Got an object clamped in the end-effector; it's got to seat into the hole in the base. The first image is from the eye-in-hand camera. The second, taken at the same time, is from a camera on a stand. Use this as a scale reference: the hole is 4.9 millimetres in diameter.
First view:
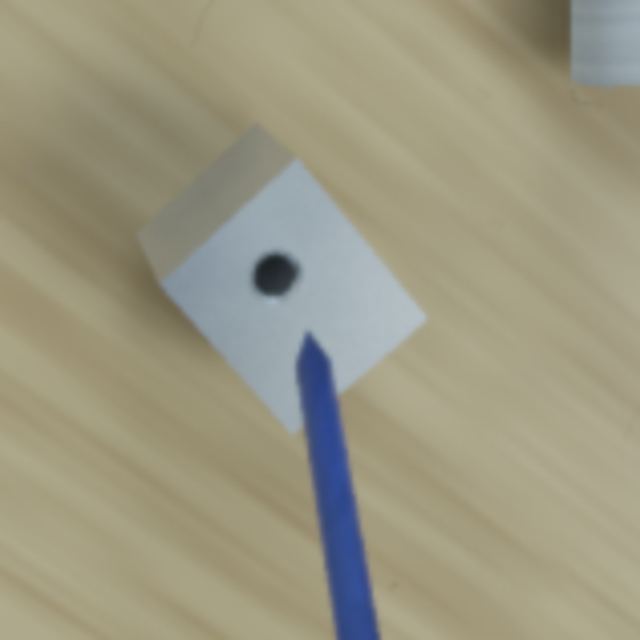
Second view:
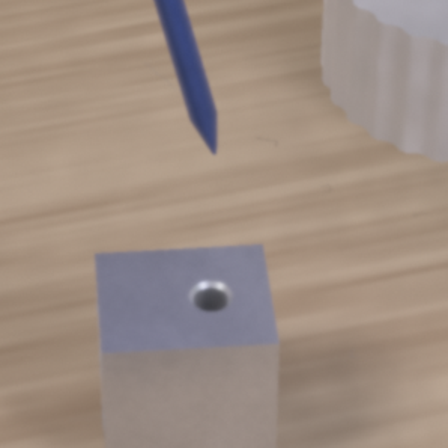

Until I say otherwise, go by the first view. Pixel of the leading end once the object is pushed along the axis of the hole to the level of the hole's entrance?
(267, 277)

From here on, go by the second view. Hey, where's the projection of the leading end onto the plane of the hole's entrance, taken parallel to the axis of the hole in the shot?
(214, 292)

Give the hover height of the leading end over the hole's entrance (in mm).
25.2 mm

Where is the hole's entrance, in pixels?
(210, 296)

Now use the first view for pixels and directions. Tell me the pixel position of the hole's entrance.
(275, 277)

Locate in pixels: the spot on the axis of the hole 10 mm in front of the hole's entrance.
(290, 297)

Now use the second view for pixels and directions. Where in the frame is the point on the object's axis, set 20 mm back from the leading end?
(173, 16)

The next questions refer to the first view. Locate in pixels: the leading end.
(307, 332)

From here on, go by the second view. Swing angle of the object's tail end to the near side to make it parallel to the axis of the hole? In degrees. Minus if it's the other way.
16

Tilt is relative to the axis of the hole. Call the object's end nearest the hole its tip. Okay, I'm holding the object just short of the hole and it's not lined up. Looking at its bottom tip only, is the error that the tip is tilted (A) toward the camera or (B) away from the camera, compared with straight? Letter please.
A

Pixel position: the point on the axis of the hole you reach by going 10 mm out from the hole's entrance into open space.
(211, 243)

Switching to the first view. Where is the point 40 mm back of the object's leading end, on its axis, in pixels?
(353, 612)

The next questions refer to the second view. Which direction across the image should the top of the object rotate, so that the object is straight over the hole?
Right

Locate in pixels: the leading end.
(214, 153)
